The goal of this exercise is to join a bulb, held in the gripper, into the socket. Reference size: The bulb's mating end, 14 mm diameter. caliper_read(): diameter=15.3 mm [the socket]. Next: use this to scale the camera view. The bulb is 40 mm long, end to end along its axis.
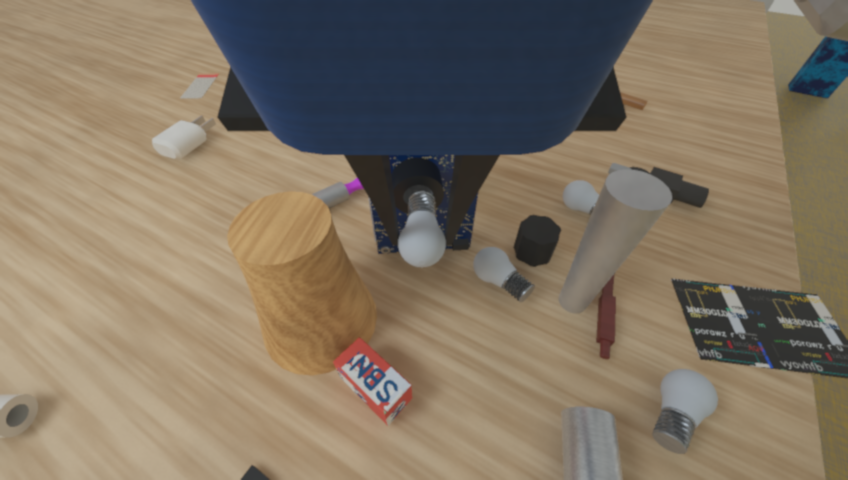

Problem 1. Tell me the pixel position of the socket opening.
[418, 196]
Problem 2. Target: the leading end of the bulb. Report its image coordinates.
[421, 199]
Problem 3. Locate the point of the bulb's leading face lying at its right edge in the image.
[434, 199]
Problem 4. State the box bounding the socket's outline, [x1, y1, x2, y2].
[403, 185, 432, 207]
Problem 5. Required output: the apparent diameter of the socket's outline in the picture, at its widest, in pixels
29 px
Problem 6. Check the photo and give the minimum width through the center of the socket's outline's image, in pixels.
22 px
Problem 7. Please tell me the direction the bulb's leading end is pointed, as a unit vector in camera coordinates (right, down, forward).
[0.00, -0.79, 0.61]
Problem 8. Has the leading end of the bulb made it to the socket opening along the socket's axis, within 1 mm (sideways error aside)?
Yes
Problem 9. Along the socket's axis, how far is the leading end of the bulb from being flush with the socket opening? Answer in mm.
0.8 mm
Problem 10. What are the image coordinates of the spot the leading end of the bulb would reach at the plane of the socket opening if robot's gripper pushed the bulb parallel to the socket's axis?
[421, 198]
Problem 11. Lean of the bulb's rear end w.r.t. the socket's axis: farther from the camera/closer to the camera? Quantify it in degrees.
Farther, 3°
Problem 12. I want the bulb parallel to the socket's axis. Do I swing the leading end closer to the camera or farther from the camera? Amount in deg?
Farther, 3°
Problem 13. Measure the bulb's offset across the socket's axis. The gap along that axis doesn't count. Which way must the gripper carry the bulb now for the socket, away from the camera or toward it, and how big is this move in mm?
Toward the camera, 2.0 mm.
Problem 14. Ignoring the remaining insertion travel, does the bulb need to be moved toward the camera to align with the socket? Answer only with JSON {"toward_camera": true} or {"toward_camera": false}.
{"toward_camera": true}
